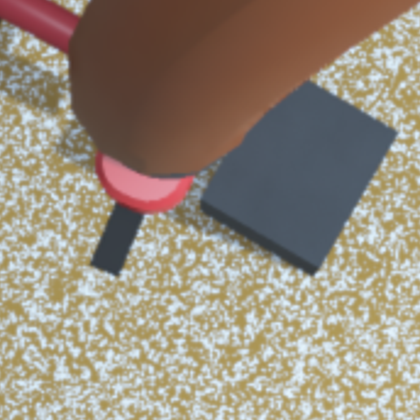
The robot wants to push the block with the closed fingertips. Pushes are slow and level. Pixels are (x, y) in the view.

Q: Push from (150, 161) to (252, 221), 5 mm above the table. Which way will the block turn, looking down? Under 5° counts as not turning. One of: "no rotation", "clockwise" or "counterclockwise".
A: counterclockwise
